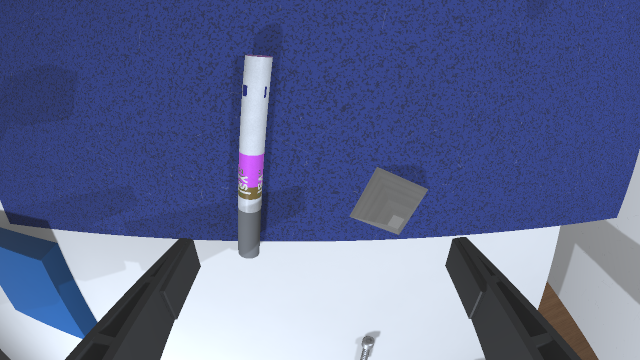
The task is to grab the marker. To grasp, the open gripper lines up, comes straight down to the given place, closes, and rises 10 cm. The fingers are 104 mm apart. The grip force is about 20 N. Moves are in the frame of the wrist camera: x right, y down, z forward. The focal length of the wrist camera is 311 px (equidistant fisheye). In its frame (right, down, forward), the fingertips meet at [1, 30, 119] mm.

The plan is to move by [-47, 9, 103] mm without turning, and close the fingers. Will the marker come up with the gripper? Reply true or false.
true
